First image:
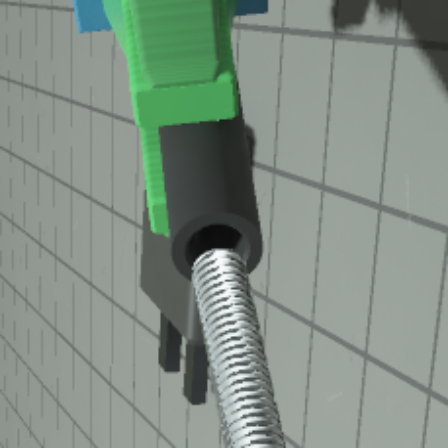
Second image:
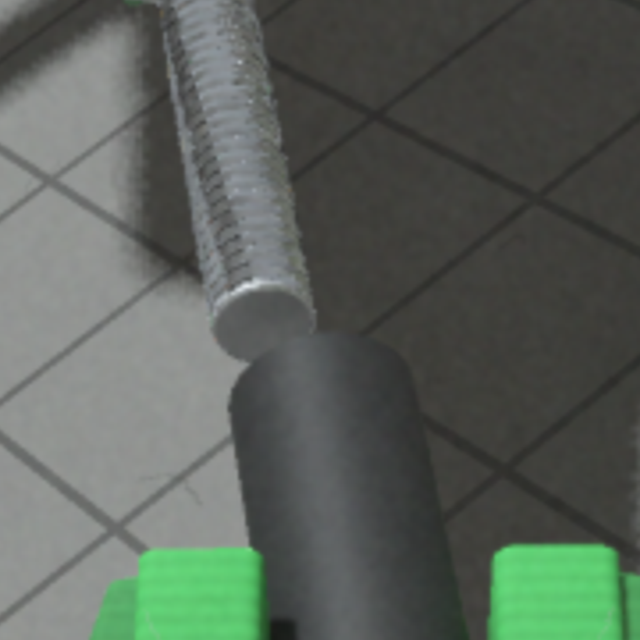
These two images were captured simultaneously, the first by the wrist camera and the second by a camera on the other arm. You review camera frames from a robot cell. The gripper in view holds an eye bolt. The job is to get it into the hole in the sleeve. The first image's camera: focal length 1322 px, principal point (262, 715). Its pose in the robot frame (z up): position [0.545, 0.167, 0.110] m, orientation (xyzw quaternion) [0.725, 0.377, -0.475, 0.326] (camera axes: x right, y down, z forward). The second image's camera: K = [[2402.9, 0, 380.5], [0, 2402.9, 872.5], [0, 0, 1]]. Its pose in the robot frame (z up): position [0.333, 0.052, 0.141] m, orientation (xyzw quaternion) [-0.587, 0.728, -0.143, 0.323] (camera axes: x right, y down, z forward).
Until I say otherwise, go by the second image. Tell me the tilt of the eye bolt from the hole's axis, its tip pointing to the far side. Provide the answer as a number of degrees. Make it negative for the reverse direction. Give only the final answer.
-3

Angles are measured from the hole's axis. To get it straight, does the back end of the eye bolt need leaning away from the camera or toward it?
Toward the camera

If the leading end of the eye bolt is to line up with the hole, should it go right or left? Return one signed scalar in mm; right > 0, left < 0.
+2

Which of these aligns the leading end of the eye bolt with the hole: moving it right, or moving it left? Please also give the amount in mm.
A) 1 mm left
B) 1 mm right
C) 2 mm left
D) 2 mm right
D
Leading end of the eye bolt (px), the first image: (218, 268)
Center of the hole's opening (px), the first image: (217, 250)
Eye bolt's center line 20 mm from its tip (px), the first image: (247, 407)
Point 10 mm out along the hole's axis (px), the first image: (225, 315)
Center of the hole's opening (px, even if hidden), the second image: (322, 399)
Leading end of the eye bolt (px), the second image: (263, 326)
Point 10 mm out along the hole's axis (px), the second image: (297, 266)
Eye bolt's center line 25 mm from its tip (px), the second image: (213, 39)
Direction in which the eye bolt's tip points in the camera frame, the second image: [0.15, 0.82, -0.55]
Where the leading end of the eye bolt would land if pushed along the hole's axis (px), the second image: (277, 403)
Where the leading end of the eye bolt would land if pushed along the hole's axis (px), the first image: (214, 232)

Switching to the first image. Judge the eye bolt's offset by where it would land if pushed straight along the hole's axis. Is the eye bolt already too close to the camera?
Yes

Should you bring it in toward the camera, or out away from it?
Out away from it
